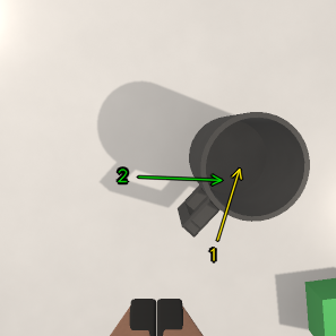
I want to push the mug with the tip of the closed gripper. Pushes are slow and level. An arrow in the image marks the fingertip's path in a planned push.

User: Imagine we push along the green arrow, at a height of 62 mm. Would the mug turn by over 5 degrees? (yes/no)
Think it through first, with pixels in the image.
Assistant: The push goes from [138, 176] to [221, 180].
In the image, it goes mostly right.
The center of mass is at [233, 166]. Projected to the push's height, it's at [237, 169].
The push's line passes below the center of mass.
Pushing right, below the center of mass, turns it counterclockwise.
Answer: yes
